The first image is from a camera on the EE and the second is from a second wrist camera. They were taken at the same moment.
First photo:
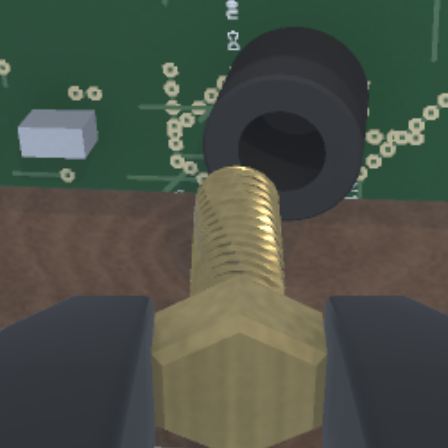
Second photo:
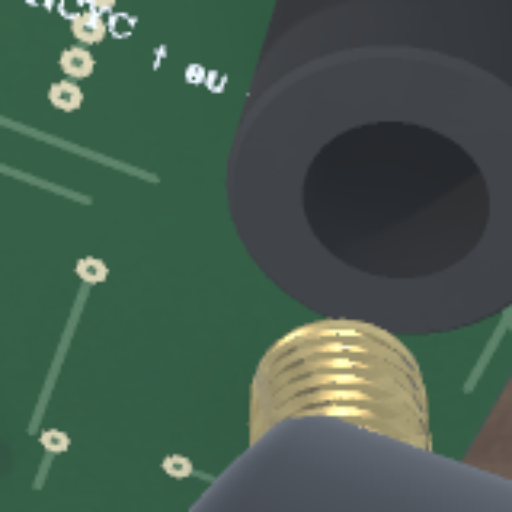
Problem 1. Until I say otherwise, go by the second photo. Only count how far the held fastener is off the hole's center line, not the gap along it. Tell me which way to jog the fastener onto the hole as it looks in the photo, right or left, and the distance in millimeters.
Right, 1 millimeter
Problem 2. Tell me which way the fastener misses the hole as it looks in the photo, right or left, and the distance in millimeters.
Left, 1 millimeter
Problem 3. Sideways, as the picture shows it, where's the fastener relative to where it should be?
Too far left
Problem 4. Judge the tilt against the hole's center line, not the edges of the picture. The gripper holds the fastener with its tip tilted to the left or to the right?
The tip is tilted to the left.
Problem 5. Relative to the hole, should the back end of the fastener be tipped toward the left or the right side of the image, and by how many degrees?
Toward the left side, 7 degrees
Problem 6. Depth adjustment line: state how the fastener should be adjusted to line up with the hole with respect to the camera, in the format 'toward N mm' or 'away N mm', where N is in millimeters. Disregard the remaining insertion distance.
toward 3 mm
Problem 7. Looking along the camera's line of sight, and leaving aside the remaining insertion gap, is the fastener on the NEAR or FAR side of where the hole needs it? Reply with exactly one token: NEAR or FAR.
FAR
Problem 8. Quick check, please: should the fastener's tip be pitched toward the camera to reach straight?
Yes
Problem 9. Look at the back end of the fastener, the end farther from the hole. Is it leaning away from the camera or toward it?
Toward it
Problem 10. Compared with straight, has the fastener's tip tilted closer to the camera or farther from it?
Farther from the camera.
